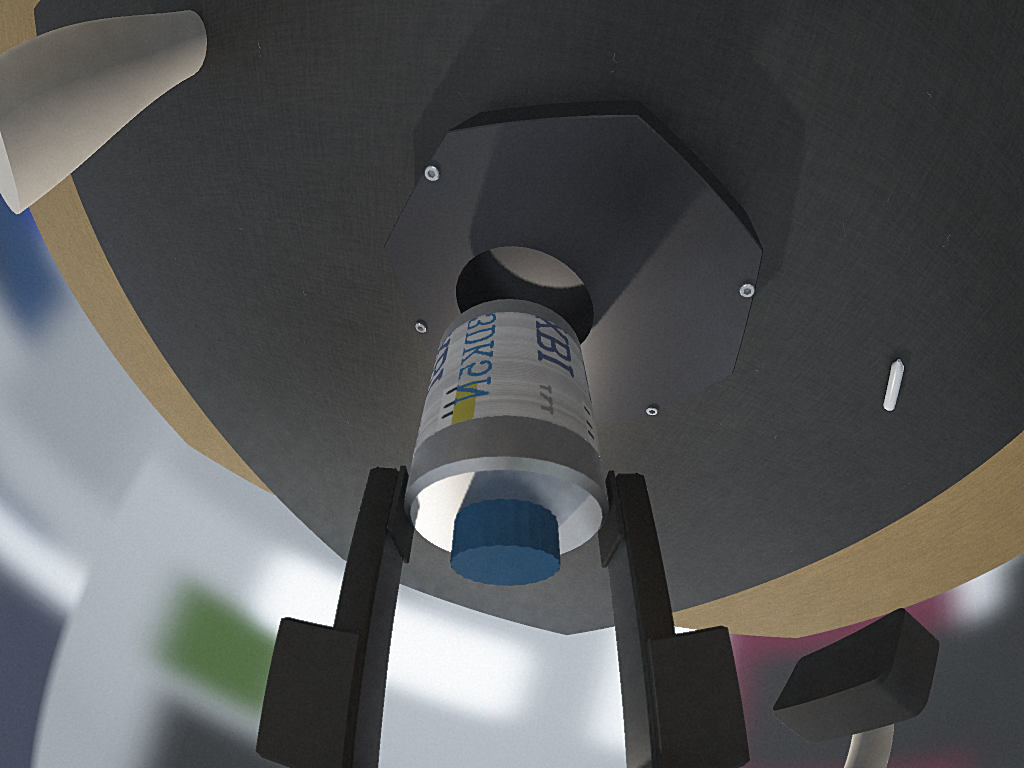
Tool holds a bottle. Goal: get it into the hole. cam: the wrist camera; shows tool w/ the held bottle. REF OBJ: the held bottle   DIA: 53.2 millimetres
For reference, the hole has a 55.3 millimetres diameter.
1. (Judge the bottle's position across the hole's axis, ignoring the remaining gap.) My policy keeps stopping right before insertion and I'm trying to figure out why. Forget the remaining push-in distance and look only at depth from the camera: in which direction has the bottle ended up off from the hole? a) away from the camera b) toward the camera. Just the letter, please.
a

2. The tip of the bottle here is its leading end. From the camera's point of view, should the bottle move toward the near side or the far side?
Toward the near side.

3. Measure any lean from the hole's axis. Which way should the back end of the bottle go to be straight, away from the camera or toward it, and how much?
Away from the camera, 13 degrees.

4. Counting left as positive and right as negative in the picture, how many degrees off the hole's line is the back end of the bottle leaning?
-12°

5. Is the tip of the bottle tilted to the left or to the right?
The tip is tilted to the left.
